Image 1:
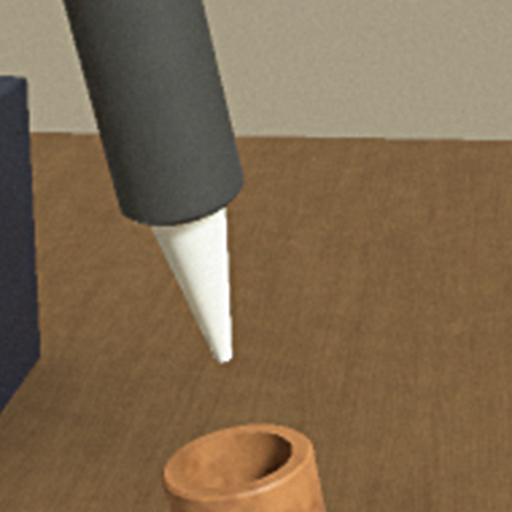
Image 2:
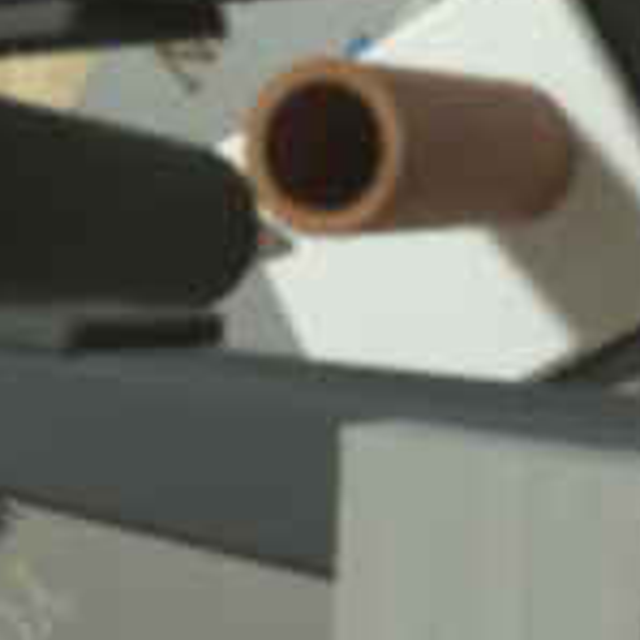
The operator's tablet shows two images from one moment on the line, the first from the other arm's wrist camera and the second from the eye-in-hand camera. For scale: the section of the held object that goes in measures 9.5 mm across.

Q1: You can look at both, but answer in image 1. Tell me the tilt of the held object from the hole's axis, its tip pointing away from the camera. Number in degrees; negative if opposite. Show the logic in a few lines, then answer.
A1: Tip at (223, 357)
30 mm back along its center line: (165, 128)
If it were straight, that would be at (171, 118)
The difference has a component of 7.1 px closer to the camera
At about 2.48 px/mm, that's 7.1 / 2.48 = 2.9 mm
Its tail end leans asin(2.9 / 30) = 6° that way, so its tip points farther from the camera
Answer: 6
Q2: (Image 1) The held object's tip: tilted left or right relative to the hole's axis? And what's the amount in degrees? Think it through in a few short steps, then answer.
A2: Tip at (223, 357)
30 mm back along its center line: (165, 128)
If it were straight, that would be at (171, 118)
The difference has a component of 8.0 px left
At about 8.94 px/mm, that's 8.0 / 8.94 = 0.9 mm
Its tail end leans asin(0.9 / 30) = 2° that way, so its tip points right
Answer: right, 2 degrees
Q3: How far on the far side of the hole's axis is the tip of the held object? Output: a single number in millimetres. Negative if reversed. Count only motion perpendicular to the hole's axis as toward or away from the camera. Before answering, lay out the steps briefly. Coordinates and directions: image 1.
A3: Image 1: tip at (223, 357), hole at (236, 459)
Image 2: tip at (287, 246), hole at (322, 147)
Let g be the gap along the axis, d the offset away from image 1's camera, and s the offset to the right in image 1
s ≈ 1.1 mm
In image 1 it looks 12.1 mm out along the axis: 0.89 g + 0.45 d = 12.1
In image 2 it looks 9.4 mm across the axis (down is positive): 0.98 d + 0.19 s = 9.4
Solving: g = 8.9 mm, d = 9.4 mm
Answer: 9.4
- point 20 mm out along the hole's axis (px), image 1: (201, 303)
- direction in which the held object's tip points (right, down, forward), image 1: [0.21, 0.84, 0.49]
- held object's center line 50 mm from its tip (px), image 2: (14, 199)
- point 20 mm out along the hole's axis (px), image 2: (232, 144)
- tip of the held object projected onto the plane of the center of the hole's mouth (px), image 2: (325, 243)
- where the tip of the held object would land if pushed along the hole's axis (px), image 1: (237, 423)
